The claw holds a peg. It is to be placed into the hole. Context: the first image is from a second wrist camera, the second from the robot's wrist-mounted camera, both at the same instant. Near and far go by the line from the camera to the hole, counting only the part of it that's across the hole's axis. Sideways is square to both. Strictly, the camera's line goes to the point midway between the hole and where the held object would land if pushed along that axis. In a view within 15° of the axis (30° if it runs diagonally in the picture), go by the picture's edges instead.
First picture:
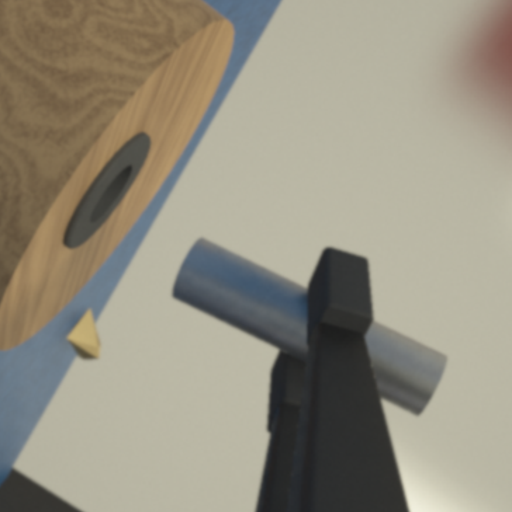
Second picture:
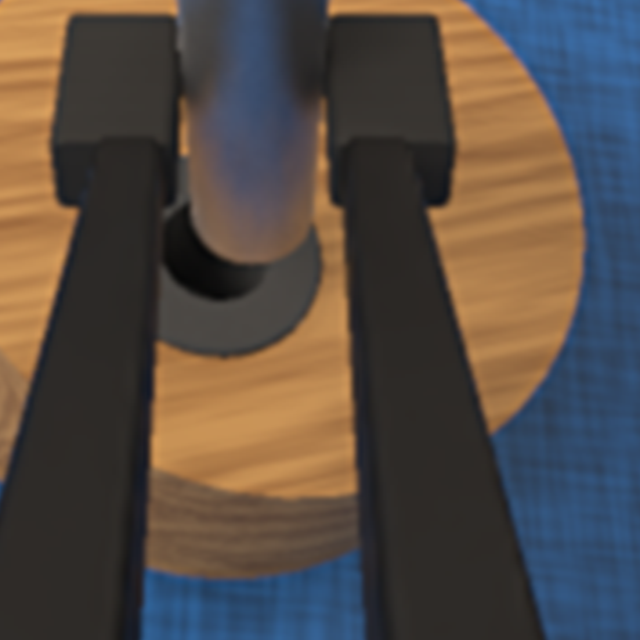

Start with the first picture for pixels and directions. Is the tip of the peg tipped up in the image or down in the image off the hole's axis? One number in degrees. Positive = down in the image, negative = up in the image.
10
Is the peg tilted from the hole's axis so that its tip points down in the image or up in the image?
down
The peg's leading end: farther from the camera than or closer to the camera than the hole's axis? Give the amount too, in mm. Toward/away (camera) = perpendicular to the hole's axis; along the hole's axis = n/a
closer, 3.8 mm
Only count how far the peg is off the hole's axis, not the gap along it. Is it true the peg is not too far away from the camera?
Yes
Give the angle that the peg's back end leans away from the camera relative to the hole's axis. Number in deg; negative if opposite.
-9
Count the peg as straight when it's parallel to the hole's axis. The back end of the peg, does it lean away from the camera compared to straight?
No
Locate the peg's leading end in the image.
(188, 268)
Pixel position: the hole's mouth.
(111, 194)
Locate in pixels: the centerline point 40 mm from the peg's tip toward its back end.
(388, 365)
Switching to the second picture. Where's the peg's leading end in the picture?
(253, 208)
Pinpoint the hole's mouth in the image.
(215, 249)
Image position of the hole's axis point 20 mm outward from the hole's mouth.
(256, 162)
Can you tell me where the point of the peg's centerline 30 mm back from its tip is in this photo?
(253, 43)
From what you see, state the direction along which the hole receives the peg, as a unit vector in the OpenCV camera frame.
[-0.23, 0.51, 0.83]
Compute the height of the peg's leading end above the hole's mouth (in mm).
18.9 mm
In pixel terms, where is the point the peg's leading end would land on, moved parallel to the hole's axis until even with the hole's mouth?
(214, 287)
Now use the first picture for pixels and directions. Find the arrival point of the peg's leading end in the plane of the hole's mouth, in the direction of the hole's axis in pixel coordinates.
(98, 204)
